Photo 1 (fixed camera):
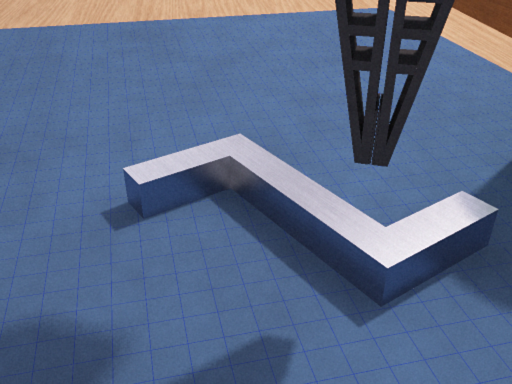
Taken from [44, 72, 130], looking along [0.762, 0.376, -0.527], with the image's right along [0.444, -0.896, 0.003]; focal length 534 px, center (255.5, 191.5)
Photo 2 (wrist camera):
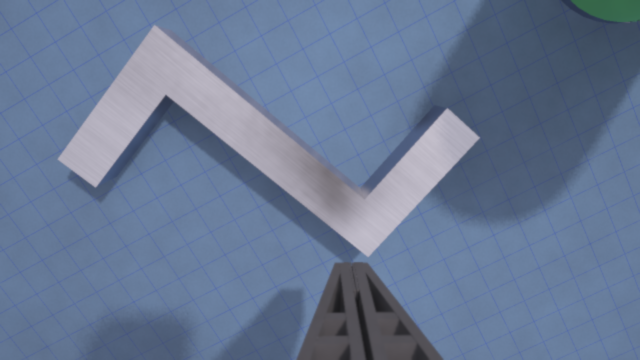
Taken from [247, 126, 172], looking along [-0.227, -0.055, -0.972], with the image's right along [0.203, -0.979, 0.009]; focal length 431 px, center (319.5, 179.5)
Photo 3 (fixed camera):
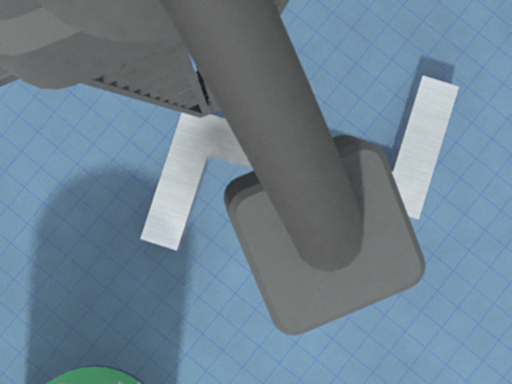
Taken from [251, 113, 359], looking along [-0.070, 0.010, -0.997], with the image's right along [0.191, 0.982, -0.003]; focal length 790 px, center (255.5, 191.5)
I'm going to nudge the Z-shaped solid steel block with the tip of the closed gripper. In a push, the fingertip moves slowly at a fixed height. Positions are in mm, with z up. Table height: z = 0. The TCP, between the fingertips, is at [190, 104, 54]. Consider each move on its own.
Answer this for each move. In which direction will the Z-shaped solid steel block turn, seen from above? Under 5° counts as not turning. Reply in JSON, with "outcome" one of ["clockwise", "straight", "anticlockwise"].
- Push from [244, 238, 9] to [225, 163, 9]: {"outcome": "straight"}
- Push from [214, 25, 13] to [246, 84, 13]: {"outcome": "anticlockwise"}
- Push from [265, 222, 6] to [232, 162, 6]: {"outcome": "straight"}
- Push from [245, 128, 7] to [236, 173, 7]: {"outcome": "anticlockwise"}
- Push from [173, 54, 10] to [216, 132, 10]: {"outcome": "straight"}
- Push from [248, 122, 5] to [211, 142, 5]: {"outcome": "straight"}
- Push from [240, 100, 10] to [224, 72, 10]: {"outcome": "clockwise"}
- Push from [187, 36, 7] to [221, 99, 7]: {"outcome": "anticlockwise"}
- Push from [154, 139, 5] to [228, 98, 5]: {"outcome": "anticlockwise"}
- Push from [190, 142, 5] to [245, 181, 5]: {"outcome": "clockwise"}
